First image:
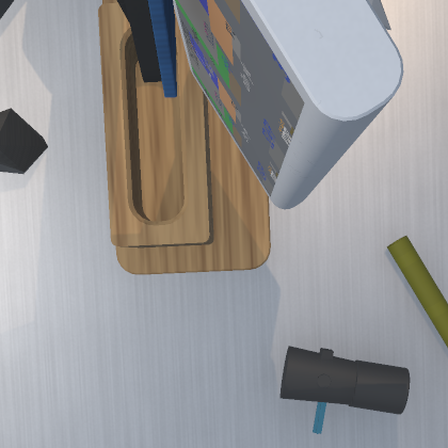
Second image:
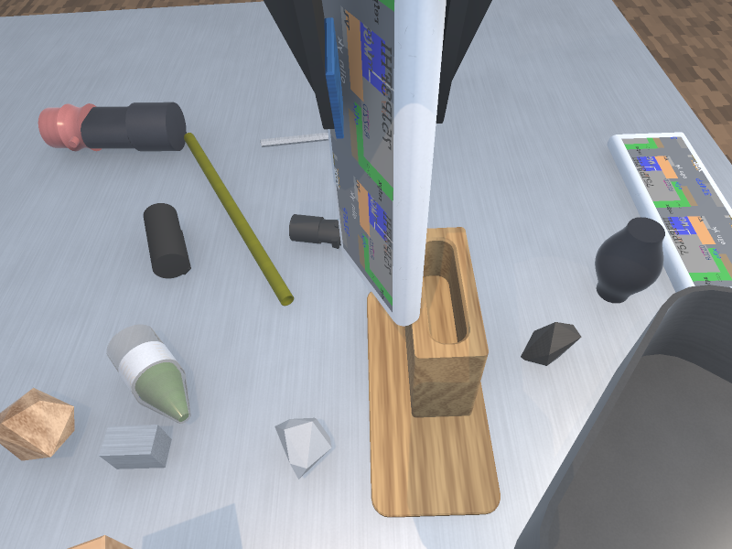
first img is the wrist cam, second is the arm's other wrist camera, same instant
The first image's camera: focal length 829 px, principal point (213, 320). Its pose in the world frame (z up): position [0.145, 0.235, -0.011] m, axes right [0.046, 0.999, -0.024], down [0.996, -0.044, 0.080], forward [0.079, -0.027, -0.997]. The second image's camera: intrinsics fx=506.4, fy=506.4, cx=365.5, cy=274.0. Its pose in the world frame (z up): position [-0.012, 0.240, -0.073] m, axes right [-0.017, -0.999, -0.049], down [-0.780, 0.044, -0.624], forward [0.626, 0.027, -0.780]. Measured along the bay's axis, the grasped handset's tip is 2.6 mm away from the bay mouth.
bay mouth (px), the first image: (154, 124)
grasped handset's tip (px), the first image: (249, 127)
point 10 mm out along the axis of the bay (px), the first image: (150, 118)
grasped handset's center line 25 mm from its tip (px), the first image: (250, 108)
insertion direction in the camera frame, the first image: [0.02, -0.08, 1.00]
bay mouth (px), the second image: (442, 286)
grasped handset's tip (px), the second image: (378, 280)
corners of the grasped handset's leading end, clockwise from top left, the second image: (338, 247), (360, 236), (424, 317), (400, 330)
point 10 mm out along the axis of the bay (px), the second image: (444, 270)
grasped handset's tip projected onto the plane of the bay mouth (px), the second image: (378, 284)
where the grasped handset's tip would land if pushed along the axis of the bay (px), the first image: (249, 128)
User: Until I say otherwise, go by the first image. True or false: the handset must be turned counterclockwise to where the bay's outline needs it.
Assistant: False
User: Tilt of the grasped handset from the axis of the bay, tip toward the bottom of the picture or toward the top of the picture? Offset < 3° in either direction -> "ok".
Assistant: ok
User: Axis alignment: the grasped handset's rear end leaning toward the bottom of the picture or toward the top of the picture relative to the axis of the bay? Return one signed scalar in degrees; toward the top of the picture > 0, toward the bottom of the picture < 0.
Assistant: 1
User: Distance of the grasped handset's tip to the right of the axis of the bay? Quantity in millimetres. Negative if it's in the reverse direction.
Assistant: 25
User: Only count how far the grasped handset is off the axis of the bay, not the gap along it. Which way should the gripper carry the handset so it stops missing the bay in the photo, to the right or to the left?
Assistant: It should carry it to the left.
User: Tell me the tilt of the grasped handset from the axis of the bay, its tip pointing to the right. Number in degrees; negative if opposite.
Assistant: 1
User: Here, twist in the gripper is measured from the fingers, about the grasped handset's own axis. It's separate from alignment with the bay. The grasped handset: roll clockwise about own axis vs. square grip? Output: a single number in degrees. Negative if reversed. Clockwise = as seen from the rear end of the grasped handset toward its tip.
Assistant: -30
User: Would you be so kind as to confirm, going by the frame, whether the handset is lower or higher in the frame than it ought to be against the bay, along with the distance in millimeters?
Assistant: Lower, 1 mm
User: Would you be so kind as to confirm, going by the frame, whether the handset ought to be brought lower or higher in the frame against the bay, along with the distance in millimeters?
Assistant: Higher, 1 mm
